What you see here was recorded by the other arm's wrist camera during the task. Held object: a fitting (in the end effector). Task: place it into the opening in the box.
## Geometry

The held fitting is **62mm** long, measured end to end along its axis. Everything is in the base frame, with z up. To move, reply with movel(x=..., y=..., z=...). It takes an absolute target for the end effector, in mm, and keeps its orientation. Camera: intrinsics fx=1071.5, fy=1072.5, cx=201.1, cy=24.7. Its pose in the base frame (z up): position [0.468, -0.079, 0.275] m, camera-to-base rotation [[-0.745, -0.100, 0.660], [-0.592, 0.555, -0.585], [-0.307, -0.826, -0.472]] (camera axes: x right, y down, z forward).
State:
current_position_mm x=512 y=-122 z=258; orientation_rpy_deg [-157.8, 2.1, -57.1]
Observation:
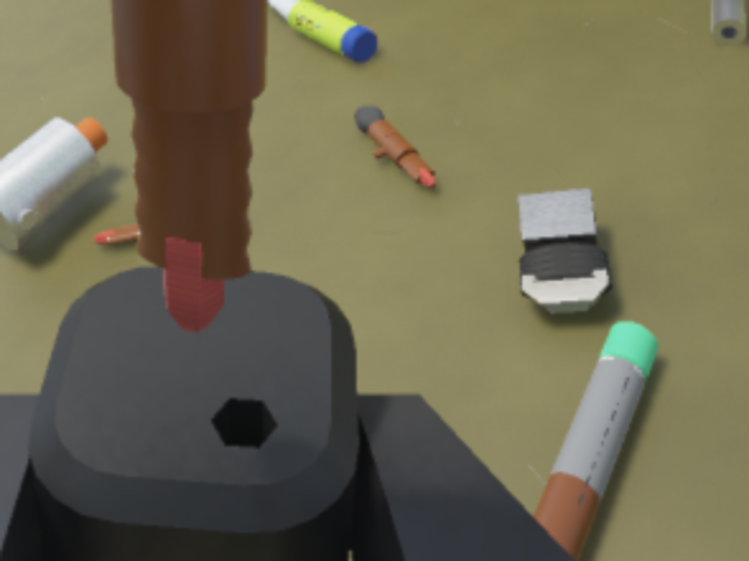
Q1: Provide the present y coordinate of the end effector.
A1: -122
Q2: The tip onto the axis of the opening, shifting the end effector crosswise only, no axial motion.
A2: movel(x=509, y=-124, z=257)
